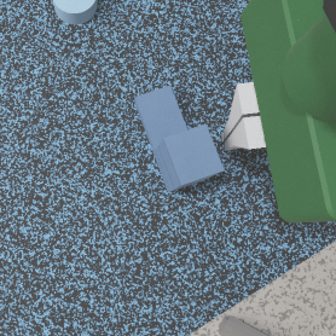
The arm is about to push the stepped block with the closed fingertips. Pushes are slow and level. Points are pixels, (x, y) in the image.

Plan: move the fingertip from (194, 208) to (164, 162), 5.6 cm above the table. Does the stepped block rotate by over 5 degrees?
Yes.
